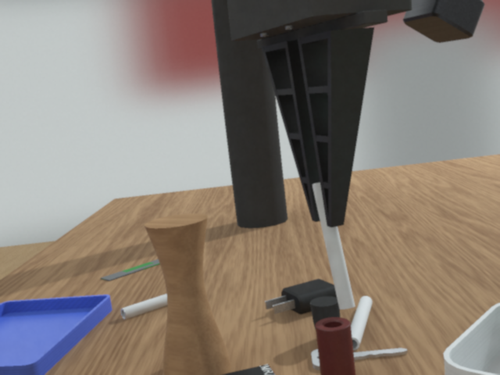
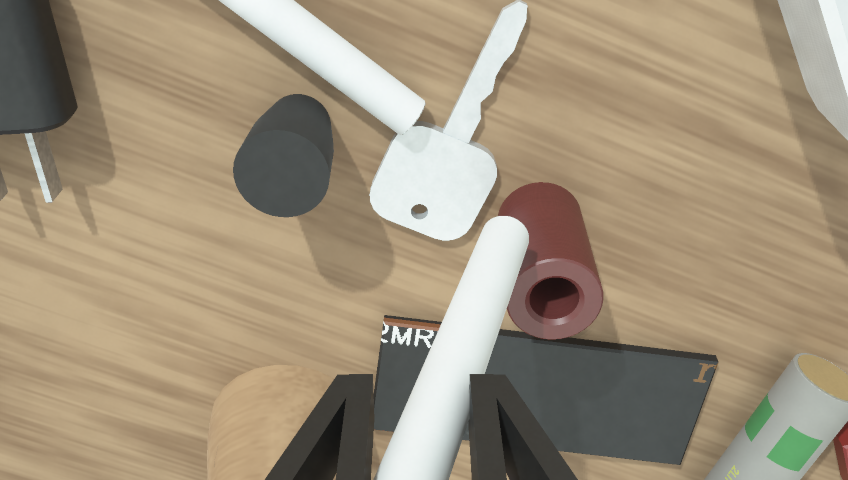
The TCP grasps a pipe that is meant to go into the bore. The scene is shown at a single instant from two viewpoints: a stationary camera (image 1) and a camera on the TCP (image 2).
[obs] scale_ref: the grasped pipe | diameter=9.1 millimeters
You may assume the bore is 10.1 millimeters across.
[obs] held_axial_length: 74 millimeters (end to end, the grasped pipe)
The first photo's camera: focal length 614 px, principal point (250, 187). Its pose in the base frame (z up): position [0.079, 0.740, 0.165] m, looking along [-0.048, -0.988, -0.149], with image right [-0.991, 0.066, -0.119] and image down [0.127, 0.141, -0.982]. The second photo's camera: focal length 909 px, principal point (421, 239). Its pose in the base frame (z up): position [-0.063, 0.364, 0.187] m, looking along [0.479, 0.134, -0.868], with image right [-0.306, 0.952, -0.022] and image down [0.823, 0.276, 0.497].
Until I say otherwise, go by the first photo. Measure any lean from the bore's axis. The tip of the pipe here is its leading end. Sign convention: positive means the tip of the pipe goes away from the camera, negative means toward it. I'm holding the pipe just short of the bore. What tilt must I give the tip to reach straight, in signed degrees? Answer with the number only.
12
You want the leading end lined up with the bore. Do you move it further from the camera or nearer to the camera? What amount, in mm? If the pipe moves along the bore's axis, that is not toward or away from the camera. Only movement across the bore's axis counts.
nearer, 17.0 mm
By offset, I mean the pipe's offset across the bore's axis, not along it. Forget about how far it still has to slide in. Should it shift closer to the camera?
Yes
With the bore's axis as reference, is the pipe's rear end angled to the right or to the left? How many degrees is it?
left, 7°
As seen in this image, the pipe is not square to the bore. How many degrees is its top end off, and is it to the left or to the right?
7 degrees, to the left
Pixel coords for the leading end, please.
(347, 307)
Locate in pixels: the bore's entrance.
(332, 323)
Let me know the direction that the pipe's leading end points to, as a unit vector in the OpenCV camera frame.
[0.21, 0.98, -0.08]
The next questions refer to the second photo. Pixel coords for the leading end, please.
(505, 237)
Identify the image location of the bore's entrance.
(554, 301)
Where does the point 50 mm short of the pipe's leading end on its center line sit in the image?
(441, 403)
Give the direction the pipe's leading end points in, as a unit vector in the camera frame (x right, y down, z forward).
[0.26, -0.48, 0.84]
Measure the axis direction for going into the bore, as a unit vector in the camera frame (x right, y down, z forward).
[0.02, -0.50, 0.87]
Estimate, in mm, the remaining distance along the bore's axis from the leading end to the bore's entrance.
2.2 mm
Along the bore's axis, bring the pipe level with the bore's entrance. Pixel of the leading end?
(504, 231)
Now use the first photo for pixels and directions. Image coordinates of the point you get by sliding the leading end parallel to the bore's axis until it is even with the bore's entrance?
(347, 311)
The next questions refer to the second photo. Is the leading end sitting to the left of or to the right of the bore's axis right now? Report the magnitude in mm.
left, 7.5 mm
